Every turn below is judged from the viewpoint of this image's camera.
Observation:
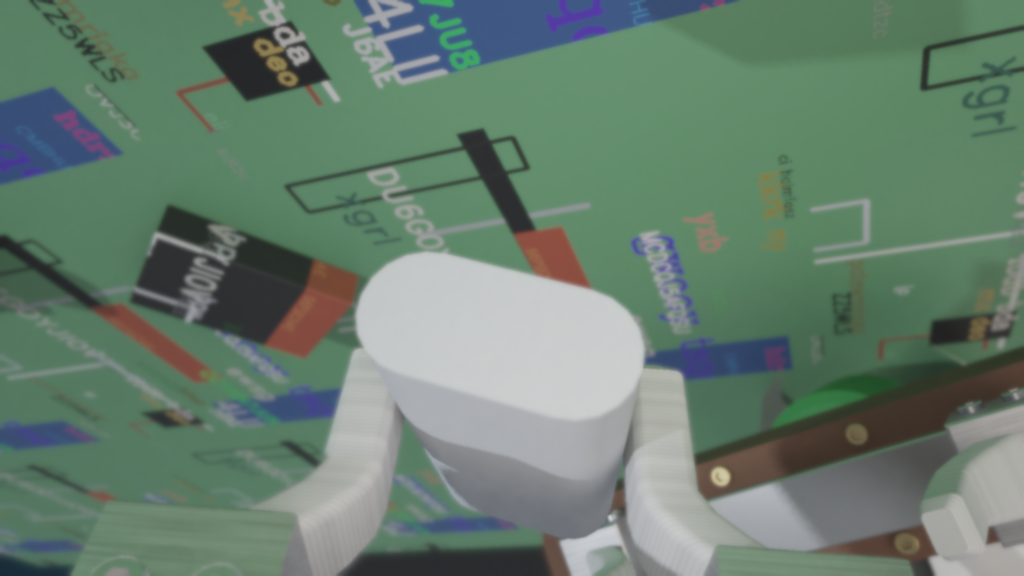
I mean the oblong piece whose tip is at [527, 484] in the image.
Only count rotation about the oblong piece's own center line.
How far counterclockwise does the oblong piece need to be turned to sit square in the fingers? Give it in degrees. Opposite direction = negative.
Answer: 14
